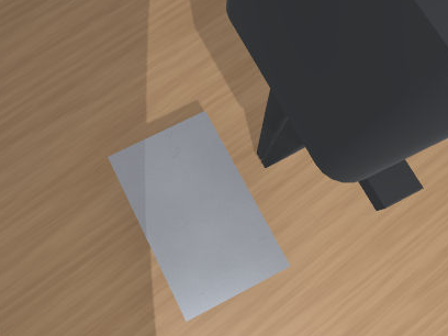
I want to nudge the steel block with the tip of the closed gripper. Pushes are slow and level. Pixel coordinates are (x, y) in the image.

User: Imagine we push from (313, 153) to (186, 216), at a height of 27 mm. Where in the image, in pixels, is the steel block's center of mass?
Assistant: (196, 214)

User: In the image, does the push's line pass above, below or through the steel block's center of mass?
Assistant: Through it

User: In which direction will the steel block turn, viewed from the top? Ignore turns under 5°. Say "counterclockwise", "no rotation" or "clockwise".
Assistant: no rotation
